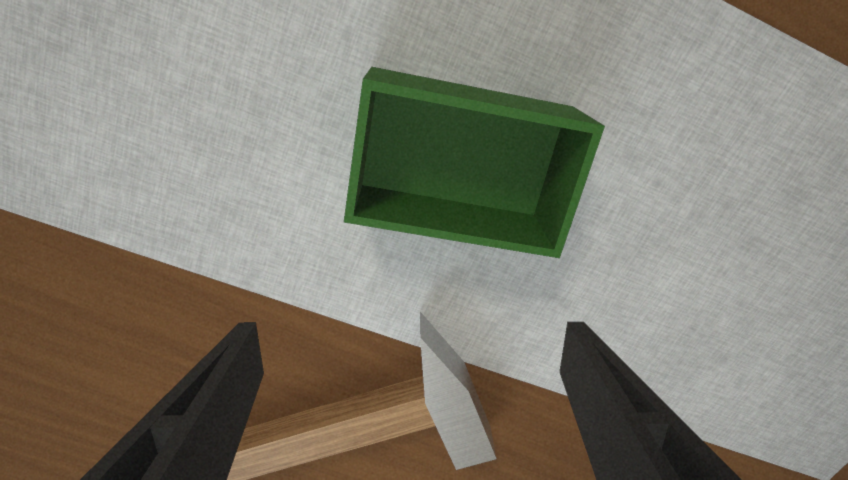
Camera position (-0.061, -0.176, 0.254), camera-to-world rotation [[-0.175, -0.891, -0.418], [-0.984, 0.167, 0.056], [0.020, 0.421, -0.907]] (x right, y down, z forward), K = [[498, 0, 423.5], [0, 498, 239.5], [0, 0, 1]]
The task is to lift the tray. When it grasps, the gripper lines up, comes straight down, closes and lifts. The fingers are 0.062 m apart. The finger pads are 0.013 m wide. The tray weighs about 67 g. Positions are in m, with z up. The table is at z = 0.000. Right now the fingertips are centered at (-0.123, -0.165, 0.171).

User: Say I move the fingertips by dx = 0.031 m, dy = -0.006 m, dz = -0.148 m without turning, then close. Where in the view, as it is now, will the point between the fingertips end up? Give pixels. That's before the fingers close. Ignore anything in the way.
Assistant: (413, 85)

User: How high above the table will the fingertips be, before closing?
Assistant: 0.024 m

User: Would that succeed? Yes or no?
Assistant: No

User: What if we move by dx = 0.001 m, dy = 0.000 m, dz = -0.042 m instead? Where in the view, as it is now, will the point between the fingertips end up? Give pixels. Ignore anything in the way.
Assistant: (412, 252)
